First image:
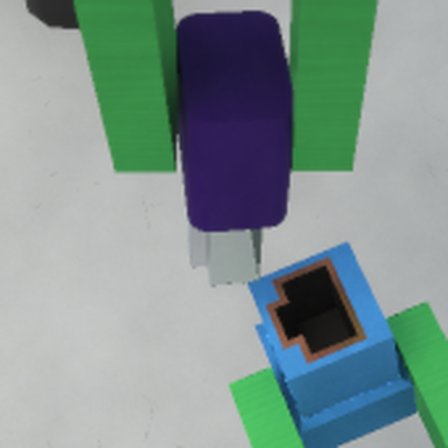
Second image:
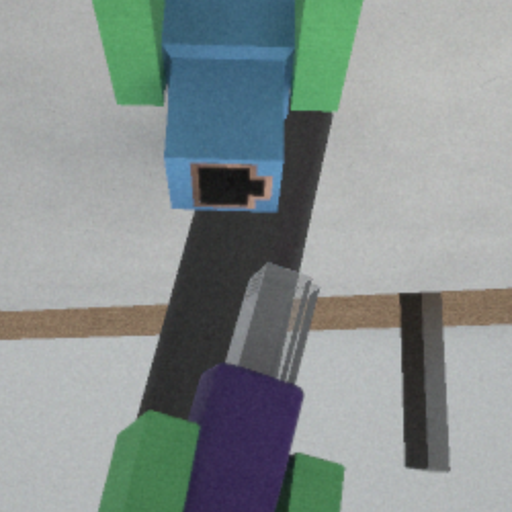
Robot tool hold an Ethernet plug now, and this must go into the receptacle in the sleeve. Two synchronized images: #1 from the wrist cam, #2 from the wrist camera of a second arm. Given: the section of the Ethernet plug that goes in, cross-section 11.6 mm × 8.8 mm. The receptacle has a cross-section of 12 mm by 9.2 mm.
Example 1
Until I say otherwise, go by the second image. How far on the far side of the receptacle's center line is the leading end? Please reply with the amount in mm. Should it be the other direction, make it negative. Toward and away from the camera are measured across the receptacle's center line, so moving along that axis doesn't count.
9

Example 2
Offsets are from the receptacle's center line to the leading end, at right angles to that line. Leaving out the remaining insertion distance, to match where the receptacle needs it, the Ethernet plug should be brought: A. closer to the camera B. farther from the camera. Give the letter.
A

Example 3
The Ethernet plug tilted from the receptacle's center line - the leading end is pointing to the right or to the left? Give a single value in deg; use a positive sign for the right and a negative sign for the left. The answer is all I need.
15

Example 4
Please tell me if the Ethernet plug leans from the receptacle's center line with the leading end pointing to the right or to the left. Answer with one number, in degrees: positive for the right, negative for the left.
15

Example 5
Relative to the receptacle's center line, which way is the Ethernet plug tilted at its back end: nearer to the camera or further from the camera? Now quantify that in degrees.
further, 5°

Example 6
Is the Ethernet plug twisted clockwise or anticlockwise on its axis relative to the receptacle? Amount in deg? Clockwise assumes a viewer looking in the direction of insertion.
clockwise, 12°

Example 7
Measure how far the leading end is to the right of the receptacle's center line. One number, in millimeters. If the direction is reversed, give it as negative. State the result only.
8

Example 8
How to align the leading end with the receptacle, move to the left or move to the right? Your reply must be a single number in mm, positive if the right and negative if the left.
-8
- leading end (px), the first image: (229, 250)
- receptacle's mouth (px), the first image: (318, 309)
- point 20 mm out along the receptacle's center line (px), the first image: (299, 242)
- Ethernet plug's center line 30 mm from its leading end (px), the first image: (233, 89)
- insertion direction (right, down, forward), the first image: [0.14, 0.47, 0.87]
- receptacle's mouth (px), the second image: (224, 186)
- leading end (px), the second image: (280, 277)
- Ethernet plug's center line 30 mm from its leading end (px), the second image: (219, 493)
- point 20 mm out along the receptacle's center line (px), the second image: (218, 325)
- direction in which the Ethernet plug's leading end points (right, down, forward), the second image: [0.28, -0.88, 0.38]
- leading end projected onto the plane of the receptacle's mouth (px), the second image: (280, 213)
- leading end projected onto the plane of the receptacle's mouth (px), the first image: (242, 282)

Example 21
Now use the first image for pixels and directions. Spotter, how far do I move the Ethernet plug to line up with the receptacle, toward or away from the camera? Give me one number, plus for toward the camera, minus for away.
+8 mm

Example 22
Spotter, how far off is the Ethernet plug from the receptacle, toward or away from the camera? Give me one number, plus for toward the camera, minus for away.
-8 mm
